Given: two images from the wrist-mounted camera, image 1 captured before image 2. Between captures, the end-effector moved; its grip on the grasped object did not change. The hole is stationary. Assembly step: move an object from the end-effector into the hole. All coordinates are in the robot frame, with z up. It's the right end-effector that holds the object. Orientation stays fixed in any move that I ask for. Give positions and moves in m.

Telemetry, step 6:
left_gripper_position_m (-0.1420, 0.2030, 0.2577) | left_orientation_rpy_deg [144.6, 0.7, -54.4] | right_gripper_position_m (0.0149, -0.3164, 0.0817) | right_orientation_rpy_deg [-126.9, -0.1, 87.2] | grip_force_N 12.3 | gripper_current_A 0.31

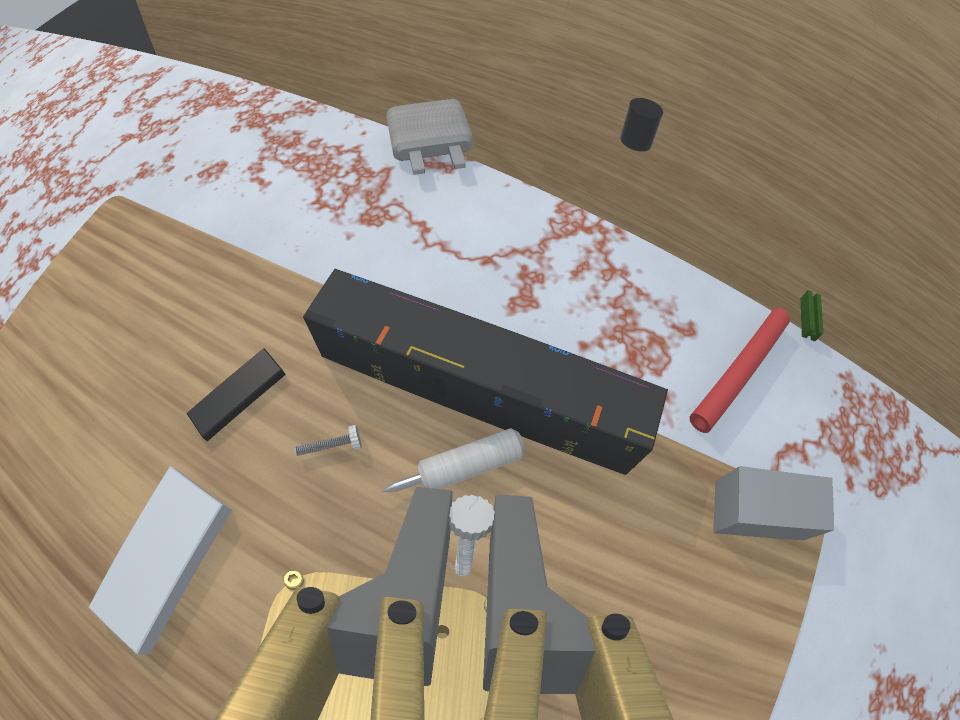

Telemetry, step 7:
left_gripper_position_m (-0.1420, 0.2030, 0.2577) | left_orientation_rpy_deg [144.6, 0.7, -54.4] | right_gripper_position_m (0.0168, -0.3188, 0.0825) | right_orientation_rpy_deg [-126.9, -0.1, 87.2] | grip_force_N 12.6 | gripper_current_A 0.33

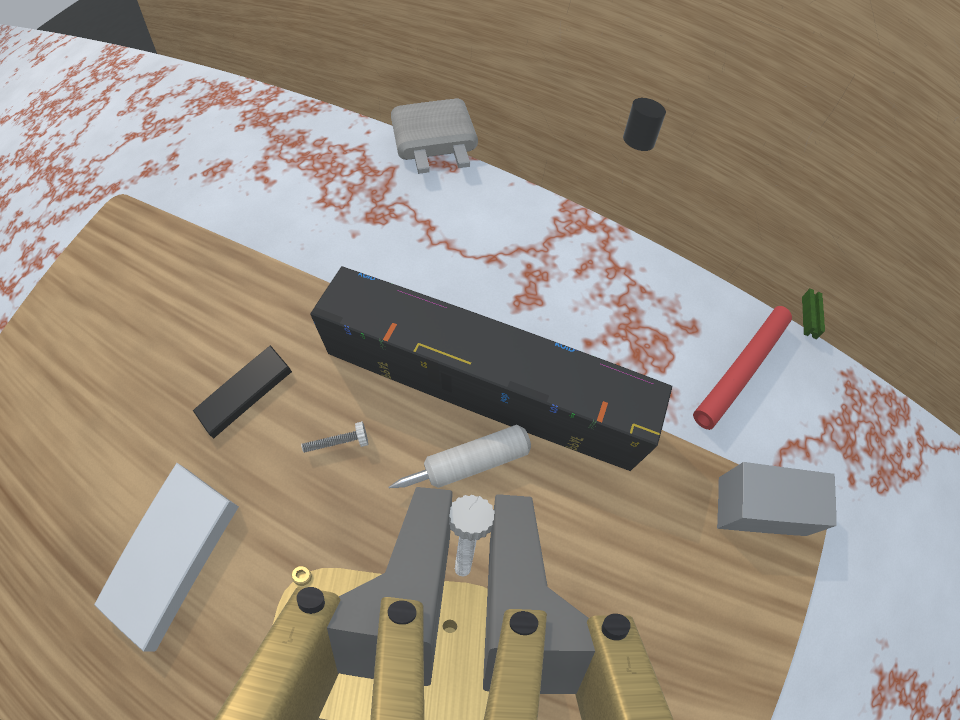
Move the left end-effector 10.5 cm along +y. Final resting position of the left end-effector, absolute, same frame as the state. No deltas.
(-0.1420, 0.3080, 0.2577)
